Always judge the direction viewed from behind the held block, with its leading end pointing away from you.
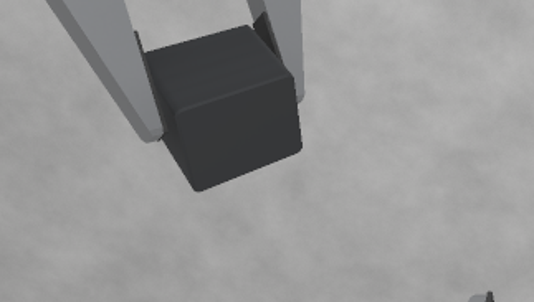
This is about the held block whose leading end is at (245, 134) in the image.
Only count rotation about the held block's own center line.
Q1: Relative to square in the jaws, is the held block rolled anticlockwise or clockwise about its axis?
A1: clockwise
